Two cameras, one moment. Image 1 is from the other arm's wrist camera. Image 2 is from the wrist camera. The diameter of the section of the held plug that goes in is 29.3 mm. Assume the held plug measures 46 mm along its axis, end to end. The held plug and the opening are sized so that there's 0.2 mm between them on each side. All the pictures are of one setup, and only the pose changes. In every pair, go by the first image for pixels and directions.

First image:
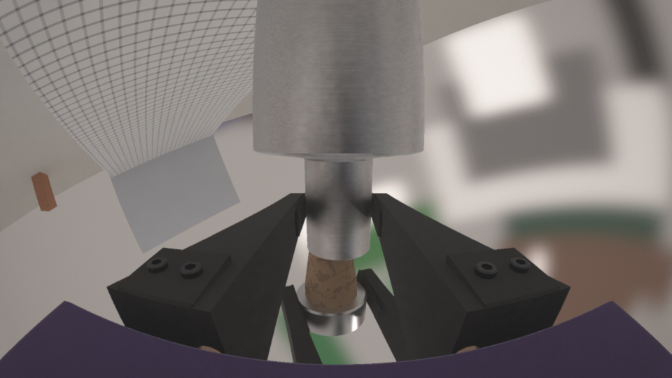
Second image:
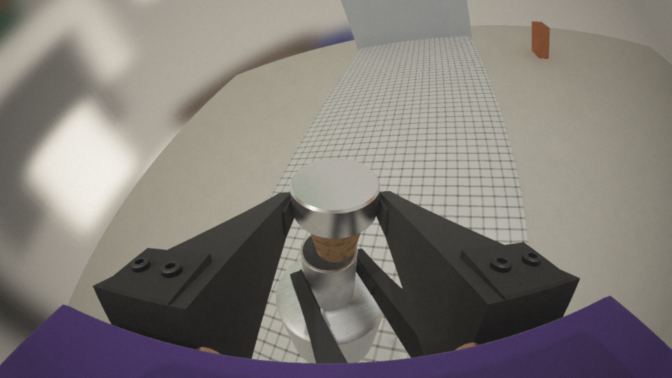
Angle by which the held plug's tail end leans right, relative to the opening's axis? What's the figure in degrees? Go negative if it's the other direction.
0

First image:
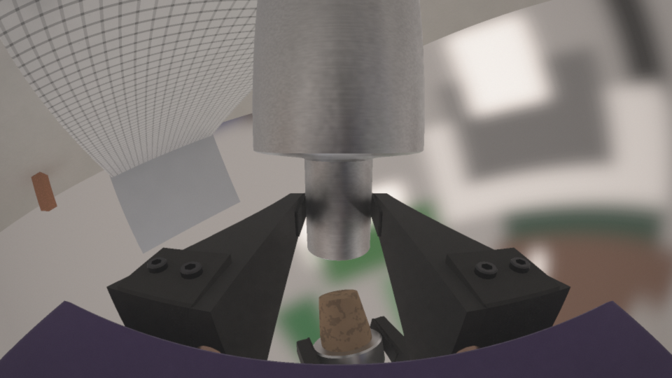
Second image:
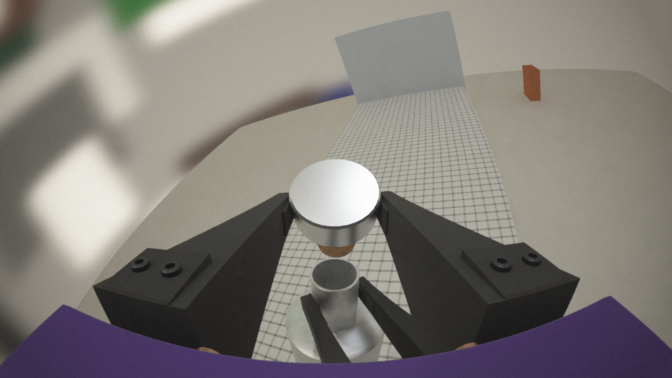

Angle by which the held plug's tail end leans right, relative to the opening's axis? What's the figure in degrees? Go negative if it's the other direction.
10

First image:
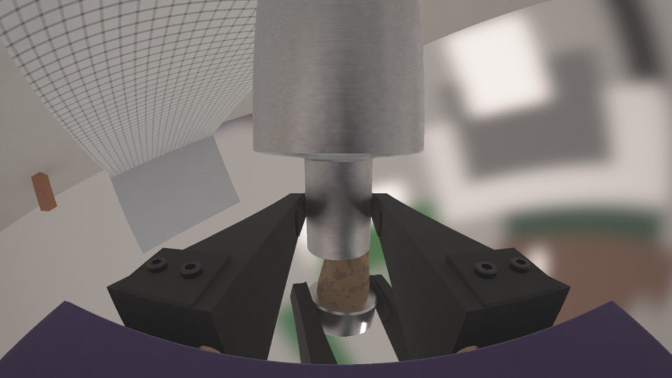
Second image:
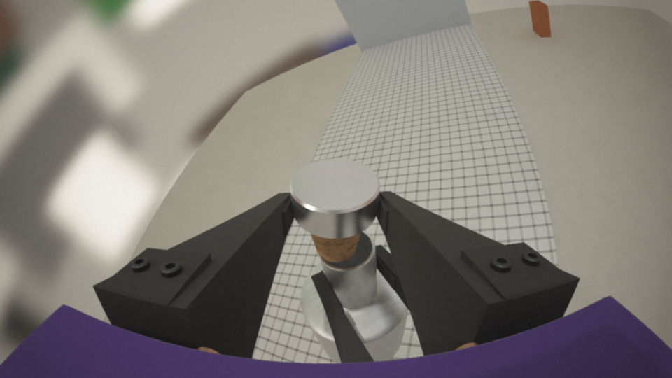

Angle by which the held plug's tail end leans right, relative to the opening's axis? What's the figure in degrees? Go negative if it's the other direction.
-6

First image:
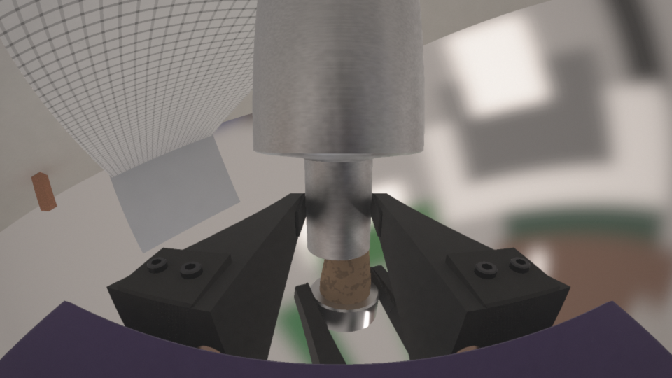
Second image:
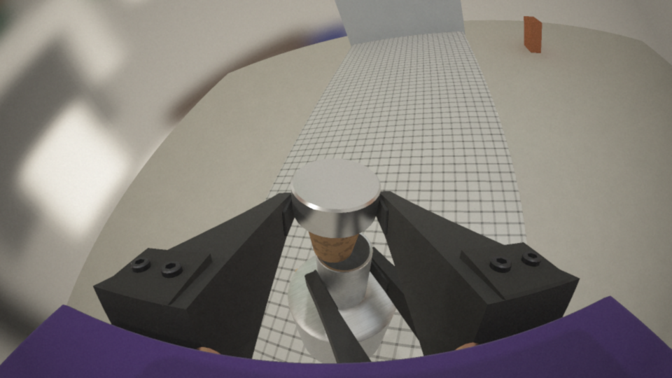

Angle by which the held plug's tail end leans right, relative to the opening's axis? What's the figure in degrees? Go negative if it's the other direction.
-3
